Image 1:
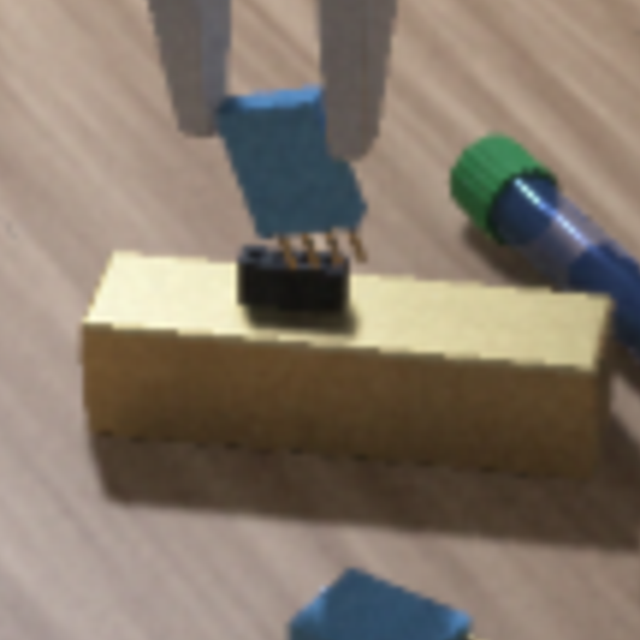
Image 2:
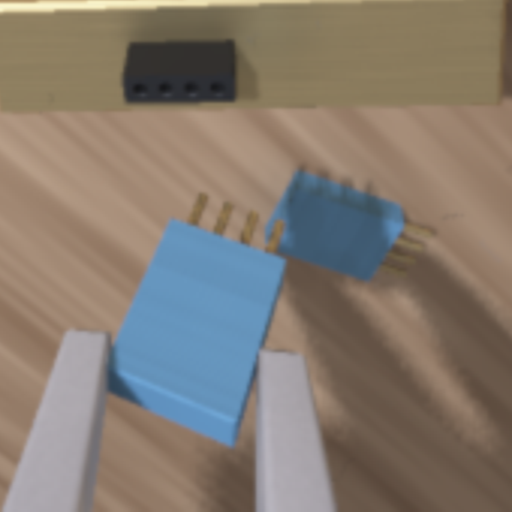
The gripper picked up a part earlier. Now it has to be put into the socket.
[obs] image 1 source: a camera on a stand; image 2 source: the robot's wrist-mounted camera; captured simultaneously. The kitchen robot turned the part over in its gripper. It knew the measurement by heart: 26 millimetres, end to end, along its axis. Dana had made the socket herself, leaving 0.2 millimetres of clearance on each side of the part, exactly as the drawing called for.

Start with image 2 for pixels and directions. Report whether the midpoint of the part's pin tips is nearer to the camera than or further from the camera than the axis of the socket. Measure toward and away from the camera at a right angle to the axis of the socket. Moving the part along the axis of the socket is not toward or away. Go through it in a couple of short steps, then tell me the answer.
Image 2: tip at [241, 209], socket at [178, 89]
Image 1: tip at [327, 263], socket at [292, 258]
Let g be the gap along the axis, d the offset away from image 2's camera, and s the offset to the right in image 2
s ≈ 9.1 mm
In image 2 it looks 13.9 mm out along the axis: 0.66 g + 0.75 d - 0.04 s = 13.9
In image 1 it looks -0.9 mm out along the axis: 0.84 g - 0.51 d - 0.17 s = -0.9
Solving: g = 8.0 mm, d = 12.0 mm
Answer: Further

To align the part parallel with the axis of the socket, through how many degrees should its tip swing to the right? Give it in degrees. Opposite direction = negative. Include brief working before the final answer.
Tip at [241, 209]
20 mm back along its center line: [188, 350]
If it were straight, that would be at [240, 357]
The difference has a component of 51.9 px to the left
At about 9.02 px/mm, that's 51.9 / 9.02 = 5.8 mm
Its tail end leans asin(5.8 / 20) = 17° that way, so its tip points to the right
Answer: -17

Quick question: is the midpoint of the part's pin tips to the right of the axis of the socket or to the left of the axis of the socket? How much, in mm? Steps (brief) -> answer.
Tip at [241, 209], socket at [178, 89]
Gap along the axis ≈ 8.0 mm
Pushed straight in, it lands at [241, 162]
Its miss has a component of 66.6 px to the right
Scale that way ≈ 7.28 px/mm
Offset = 66.6 / 7.28 = 9.1 mm
Answer: 9.1 mm right
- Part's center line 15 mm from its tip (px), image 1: [293, 171]
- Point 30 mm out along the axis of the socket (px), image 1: [286, 71]
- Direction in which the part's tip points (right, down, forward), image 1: [0.30, 0.79, 0.53]
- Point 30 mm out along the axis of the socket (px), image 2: [158, 288]
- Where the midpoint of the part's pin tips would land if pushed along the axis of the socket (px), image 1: [328, 313]

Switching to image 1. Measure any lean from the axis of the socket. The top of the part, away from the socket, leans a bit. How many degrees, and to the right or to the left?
17° to the left

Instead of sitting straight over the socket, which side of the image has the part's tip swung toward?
Right
